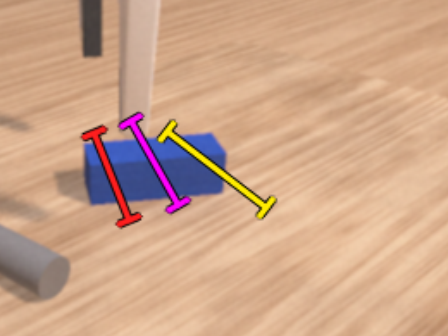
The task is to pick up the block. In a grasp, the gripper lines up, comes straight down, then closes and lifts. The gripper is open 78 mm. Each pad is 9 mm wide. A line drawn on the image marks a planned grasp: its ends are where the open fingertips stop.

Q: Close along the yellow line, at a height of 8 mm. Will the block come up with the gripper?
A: Yes
